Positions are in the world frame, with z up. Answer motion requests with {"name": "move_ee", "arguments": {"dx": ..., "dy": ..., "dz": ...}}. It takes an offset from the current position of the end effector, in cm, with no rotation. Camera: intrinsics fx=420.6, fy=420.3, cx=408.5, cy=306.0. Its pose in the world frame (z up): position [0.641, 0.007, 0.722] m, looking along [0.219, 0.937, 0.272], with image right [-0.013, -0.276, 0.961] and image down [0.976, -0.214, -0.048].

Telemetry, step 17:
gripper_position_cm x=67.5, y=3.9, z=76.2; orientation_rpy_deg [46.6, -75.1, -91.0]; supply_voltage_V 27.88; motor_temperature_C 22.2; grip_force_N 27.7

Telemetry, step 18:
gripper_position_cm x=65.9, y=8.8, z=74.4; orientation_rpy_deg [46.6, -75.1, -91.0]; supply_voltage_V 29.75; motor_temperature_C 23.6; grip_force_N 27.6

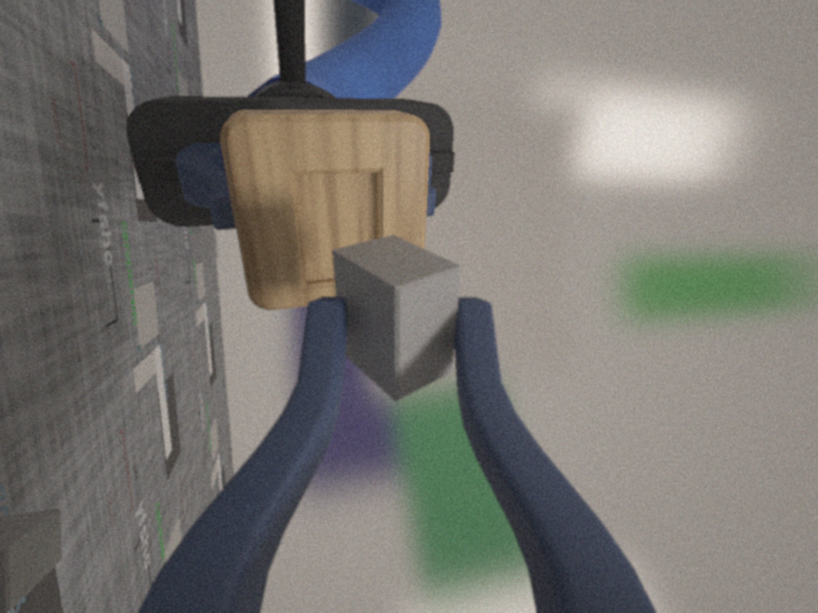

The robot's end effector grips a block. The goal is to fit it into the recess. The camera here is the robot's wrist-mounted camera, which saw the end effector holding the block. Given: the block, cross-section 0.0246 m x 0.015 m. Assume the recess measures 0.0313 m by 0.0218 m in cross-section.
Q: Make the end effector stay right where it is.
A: {"name": "move_ee", "arguments": {"dx": 0.0, "dy": 0.0, "dz": 0.0}}
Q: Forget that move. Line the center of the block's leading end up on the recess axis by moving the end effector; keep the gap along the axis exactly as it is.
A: {"name": "move_ee", "arguments": {"dx": -0.4, "dy": -0.1, "dz": 0.0}}
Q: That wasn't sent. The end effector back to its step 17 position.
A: {"name": "move_ee", "arguments": {"dx": 1.6, "dy": -4.9, "dz": 1.8}}
